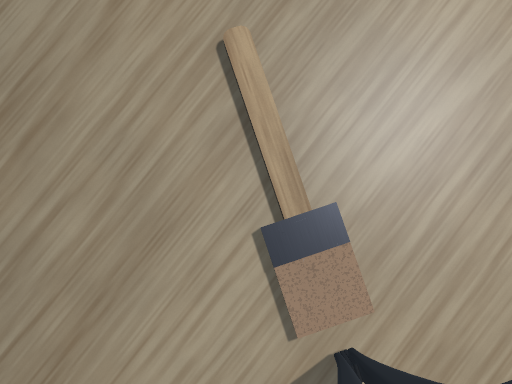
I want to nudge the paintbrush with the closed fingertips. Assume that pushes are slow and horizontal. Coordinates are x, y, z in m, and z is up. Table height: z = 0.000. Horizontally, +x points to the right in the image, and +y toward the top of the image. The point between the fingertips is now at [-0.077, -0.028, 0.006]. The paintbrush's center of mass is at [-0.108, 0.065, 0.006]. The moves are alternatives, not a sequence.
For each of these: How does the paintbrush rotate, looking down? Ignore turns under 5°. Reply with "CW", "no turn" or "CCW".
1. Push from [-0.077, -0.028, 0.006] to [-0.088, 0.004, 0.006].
no turn
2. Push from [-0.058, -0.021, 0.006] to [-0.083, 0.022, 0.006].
no turn
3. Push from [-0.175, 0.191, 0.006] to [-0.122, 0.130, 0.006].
CW
